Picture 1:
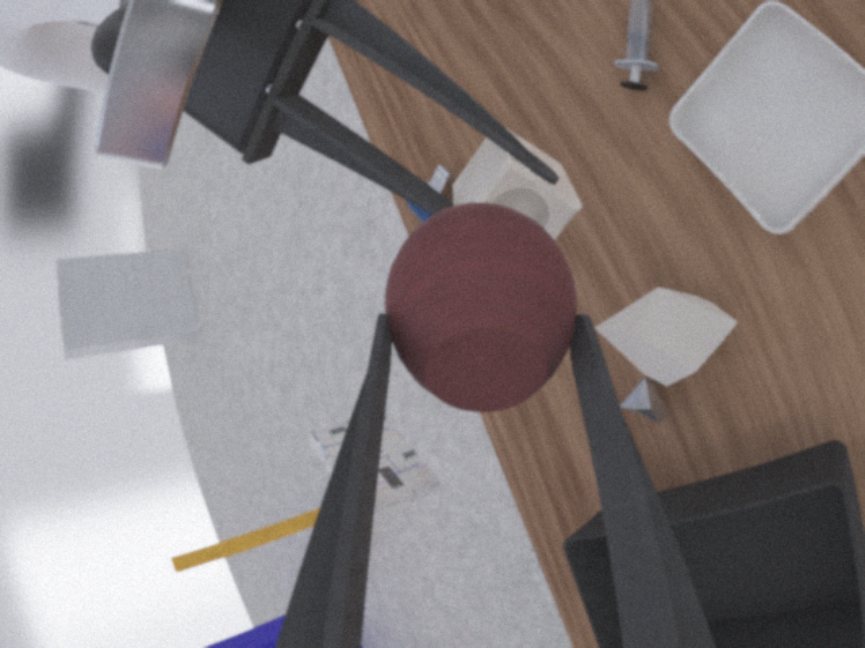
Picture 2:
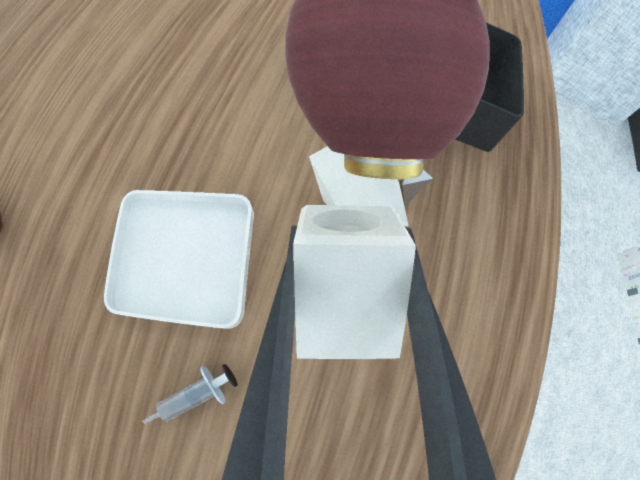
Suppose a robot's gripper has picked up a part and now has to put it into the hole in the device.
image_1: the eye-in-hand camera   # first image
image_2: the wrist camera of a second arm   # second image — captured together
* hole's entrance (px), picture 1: (518, 216)
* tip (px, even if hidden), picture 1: (475, 240)
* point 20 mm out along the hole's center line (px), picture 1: (525, 241)
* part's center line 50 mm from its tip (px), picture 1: (482, 332)
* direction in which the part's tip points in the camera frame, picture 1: [0.02, -0.65, 0.76]
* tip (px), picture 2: (383, 171)
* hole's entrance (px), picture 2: (347, 219)
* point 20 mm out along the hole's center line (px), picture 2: (349, 163)
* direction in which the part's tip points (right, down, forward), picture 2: [-0.01, 0.93, 0.37]
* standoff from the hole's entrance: 21 mm
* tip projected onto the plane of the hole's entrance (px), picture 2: (379, 236)
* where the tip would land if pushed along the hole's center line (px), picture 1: (473, 213)
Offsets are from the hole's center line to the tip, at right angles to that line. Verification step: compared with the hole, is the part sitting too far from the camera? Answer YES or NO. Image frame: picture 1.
NO
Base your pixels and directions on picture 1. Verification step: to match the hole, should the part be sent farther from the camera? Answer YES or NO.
YES
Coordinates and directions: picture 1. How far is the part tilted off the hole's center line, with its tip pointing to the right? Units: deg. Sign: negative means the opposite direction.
0
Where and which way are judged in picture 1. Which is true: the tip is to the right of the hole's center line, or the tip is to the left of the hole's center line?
left
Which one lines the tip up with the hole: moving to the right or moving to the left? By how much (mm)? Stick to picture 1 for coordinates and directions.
right, 18 mm
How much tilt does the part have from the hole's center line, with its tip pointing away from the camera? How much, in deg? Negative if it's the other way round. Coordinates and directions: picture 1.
0
